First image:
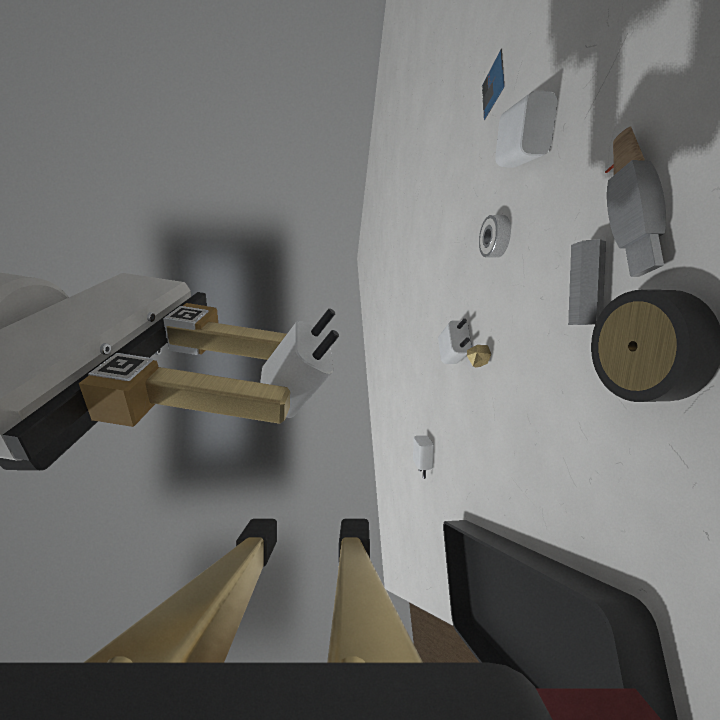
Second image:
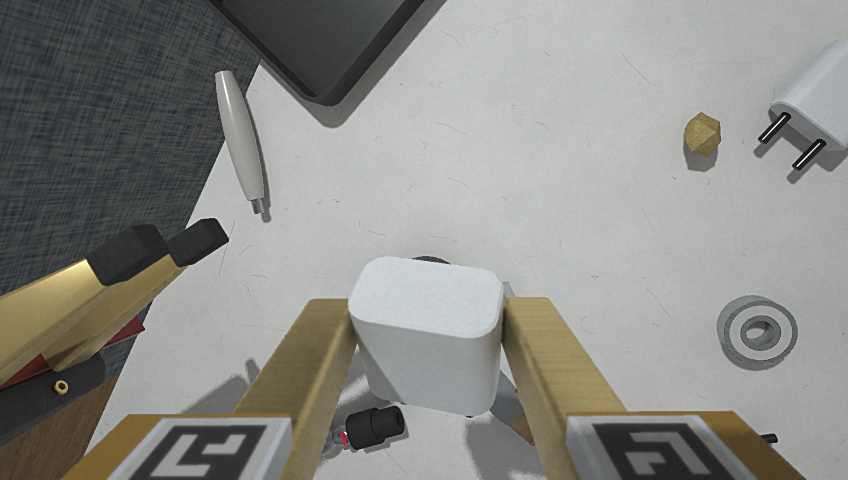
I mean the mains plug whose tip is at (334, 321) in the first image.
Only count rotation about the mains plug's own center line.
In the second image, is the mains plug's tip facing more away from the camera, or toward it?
away
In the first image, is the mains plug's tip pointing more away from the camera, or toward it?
toward
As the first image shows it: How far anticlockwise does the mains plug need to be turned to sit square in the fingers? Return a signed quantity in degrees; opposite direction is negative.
-14
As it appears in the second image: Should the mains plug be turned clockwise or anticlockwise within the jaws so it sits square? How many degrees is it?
14 deg anticlockwise
